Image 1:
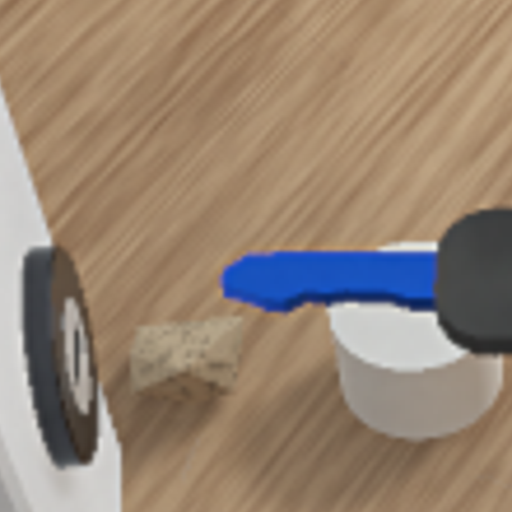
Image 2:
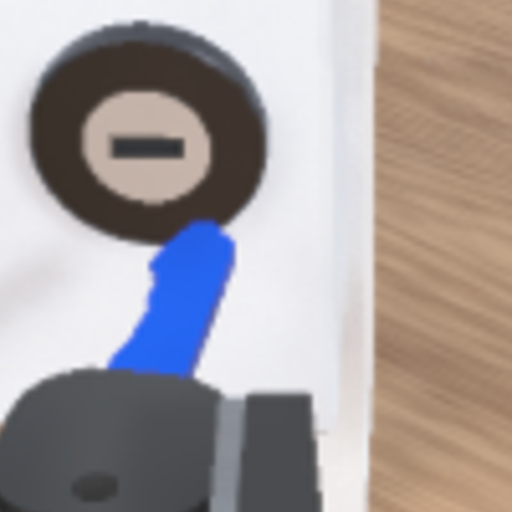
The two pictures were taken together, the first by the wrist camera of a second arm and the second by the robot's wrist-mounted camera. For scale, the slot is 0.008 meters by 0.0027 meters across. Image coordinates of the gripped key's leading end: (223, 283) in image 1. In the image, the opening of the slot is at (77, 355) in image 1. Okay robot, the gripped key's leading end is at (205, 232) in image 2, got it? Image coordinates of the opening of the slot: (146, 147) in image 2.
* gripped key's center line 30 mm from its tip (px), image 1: (475, 281)
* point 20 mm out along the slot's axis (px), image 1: (247, 338)
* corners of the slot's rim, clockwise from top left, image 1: (75, 322), (80, 337), (78, 389), (73, 374)
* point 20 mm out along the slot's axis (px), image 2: (123, 254)
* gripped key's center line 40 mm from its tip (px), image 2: (102, 489)
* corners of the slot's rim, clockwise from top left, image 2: (108, 135), (183, 137), (184, 159), (110, 157)
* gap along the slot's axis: 17 mm
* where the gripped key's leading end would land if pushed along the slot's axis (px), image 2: (221, 140)
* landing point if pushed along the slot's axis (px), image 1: (76, 298)
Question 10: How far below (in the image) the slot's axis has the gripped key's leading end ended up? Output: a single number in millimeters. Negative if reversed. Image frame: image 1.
-7
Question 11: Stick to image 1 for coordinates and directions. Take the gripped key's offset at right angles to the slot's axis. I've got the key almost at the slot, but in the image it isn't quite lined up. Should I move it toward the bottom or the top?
bottom
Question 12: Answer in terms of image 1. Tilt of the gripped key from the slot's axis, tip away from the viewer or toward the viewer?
away
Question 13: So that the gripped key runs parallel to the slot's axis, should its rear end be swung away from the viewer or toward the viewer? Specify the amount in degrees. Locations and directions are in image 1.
away, 5°
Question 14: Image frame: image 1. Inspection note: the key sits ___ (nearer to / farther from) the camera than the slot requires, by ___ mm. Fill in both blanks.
Farther from, 5 mm
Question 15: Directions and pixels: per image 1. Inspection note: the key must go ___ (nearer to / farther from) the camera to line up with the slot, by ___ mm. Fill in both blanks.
Nearer to, 5 mm
